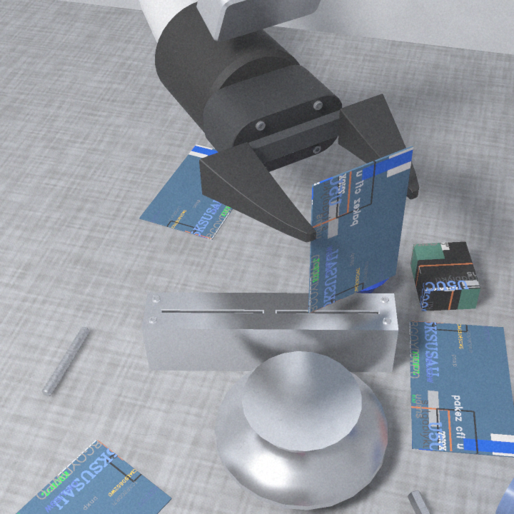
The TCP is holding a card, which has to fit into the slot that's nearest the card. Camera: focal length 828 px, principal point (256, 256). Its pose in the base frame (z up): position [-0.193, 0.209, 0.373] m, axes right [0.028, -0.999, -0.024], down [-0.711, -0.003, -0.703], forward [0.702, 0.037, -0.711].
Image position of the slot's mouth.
(327, 311)

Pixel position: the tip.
(352, 293)

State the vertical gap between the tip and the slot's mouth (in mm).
14.3 mm

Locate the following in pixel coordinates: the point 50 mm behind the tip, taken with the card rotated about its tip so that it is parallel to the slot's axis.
(358, 223)

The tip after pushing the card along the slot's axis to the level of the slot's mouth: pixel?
(351, 311)

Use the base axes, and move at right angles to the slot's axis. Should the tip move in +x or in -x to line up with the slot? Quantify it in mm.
-x, 0.3 mm

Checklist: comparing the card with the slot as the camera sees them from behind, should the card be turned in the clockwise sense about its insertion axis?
Yes

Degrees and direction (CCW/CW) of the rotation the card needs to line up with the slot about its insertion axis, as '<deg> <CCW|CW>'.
31 CW

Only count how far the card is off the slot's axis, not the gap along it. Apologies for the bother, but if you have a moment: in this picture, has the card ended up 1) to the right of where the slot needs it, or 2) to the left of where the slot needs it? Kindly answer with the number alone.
1

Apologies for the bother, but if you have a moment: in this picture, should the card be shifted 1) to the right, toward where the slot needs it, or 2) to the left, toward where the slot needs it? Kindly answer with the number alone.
2

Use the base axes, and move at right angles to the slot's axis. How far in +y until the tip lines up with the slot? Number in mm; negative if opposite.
12.7

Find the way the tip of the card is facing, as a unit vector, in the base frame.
[0.00, 0.00, -1.00]

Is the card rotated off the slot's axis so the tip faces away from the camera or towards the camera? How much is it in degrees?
0°

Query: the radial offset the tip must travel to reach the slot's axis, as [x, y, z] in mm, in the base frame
[-0.3, 12.7, 0.0]
